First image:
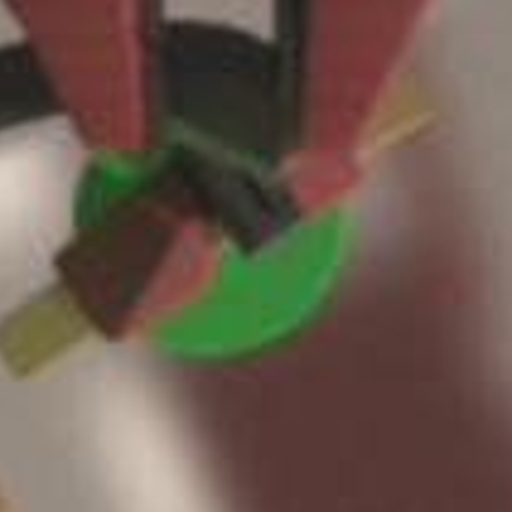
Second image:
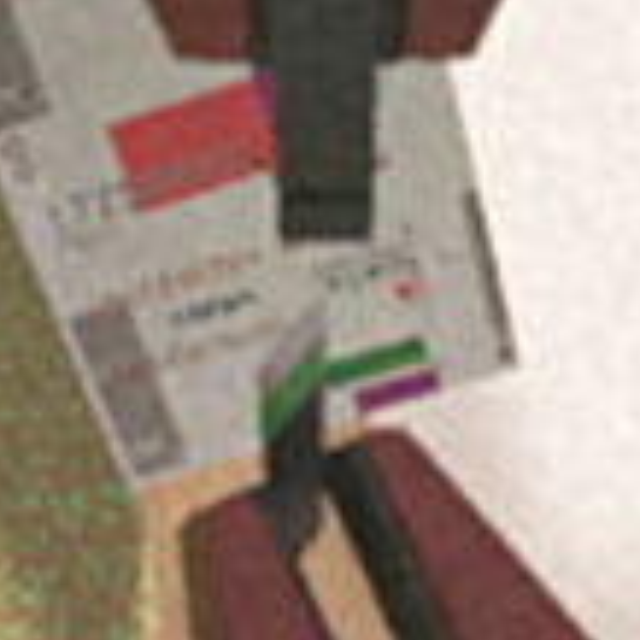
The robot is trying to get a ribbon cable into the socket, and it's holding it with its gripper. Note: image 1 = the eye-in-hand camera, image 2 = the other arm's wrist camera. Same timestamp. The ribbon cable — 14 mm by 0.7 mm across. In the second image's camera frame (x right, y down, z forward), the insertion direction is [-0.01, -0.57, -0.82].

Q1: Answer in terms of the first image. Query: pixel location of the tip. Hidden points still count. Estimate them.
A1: (224, 159)
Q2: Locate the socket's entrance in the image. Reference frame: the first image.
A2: (239, 168)
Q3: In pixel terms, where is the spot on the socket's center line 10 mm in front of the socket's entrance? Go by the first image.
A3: (243, 156)
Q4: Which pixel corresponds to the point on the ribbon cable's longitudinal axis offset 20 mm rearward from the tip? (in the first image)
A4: (225, 117)
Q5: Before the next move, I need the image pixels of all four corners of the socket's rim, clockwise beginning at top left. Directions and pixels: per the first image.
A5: (205, 128), (213, 123), (272, 208), (265, 213)
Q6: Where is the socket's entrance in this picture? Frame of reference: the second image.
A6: (325, 177)
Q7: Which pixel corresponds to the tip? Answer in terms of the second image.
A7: (292, 332)
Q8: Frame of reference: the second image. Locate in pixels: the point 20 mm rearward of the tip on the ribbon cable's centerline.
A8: (296, 470)
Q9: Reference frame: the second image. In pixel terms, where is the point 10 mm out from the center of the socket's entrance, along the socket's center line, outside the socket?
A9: (325, 259)
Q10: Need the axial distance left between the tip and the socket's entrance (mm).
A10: 19.8
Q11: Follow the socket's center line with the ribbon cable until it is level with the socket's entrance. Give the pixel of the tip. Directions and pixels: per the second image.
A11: (287, 177)
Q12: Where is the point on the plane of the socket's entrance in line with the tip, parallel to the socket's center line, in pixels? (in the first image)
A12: (218, 181)
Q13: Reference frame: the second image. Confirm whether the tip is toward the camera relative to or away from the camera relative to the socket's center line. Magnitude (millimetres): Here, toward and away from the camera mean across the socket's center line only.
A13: 0.1 mm away
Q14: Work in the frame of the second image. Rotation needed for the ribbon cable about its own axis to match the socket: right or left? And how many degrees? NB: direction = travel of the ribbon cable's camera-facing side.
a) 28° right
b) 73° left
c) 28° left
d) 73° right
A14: a
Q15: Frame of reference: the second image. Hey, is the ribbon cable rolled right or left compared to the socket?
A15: left
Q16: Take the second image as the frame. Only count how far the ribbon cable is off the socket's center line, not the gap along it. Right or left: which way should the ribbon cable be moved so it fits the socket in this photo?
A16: right
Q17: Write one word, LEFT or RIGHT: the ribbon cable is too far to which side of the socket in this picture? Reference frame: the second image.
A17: LEFT
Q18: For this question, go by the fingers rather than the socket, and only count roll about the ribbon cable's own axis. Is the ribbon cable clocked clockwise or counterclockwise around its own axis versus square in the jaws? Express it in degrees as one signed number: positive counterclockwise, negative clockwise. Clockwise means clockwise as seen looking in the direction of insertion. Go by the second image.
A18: -29
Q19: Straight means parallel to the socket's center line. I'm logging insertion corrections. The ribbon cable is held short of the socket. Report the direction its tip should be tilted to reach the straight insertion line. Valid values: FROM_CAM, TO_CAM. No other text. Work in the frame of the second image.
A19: TO_CAM
